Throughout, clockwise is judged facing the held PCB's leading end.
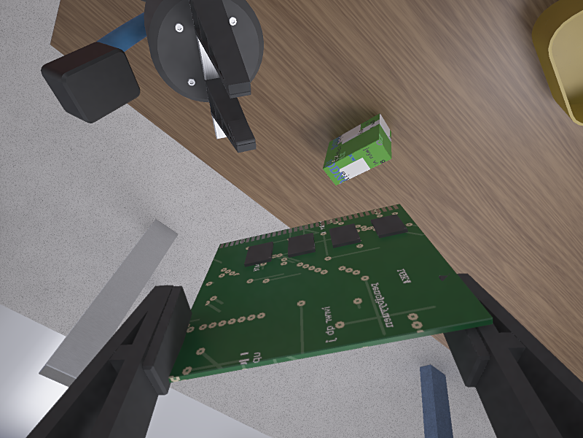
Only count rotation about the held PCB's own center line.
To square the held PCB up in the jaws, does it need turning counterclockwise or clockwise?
Counterclockwise
